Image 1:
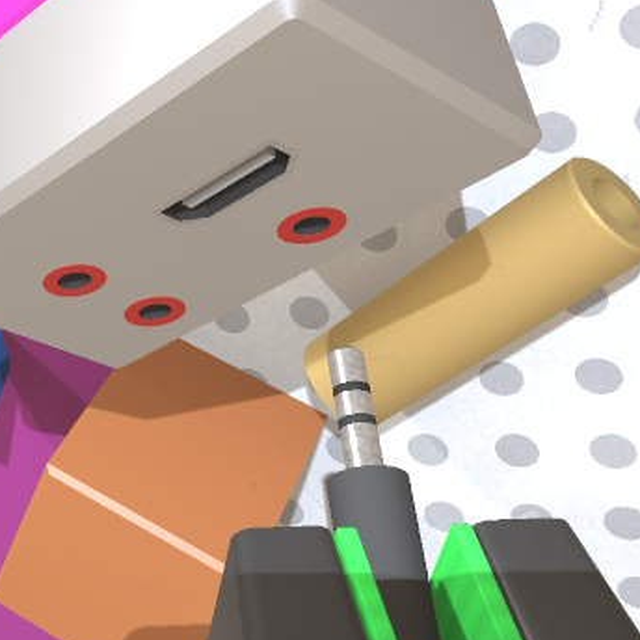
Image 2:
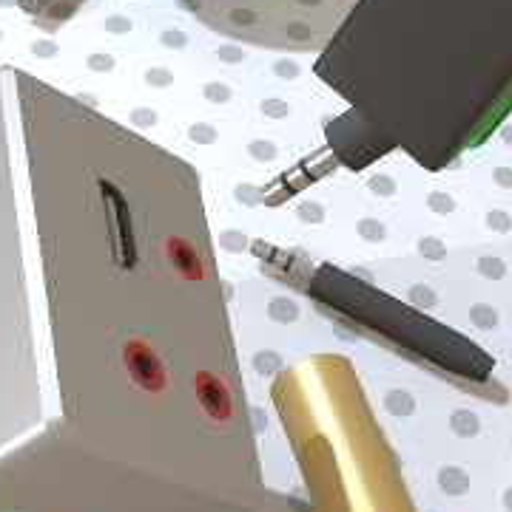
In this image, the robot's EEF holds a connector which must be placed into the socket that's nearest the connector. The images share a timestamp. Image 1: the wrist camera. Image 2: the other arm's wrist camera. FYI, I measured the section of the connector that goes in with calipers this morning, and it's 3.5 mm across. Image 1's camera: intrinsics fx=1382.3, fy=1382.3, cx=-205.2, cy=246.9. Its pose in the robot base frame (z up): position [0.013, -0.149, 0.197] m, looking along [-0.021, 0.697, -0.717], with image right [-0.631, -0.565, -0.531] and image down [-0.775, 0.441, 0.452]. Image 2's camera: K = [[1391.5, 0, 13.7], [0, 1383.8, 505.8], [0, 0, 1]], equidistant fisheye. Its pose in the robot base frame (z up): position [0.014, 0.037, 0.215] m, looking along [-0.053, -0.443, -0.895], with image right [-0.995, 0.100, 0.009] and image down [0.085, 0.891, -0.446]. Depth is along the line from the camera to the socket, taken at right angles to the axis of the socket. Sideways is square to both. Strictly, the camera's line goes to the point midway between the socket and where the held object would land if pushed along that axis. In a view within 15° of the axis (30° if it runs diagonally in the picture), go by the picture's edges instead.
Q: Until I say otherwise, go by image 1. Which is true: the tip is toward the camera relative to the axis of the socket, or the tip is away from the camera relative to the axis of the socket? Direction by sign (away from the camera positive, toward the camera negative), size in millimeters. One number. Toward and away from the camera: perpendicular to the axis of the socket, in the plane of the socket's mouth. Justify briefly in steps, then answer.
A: Image 1: tip at (344, 351), socket at (311, 225)
Image 2: tip at (266, 199), socket at (185, 258)
Let g be the gap along the axis, d the offset away from image 1's camera, and s the offset to the right in image 1
s ≈ 0.2 mm
In image 1 it looks 13.2 mm out along the axis: 0.86 g + 0.5 d = 13.2
In image 2 it looks -0.6 mm across the axis (down is positive): 0.95 d - 0.3 s = -0.6
Solving: g = 15.7 mm, d = -0.6 mm
Answer: -0.6
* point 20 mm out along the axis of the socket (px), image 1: (352, 392)
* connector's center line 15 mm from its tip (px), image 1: (368, 489)
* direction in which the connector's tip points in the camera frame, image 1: [0.05, -0.85, 0.52]
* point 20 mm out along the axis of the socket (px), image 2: (292, 186)
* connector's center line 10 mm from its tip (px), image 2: (320, 162)
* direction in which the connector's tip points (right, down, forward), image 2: [-0.62, 0.37, 0.69]
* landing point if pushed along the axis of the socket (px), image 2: (182, 255)
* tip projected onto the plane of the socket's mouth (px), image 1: (312, 222)
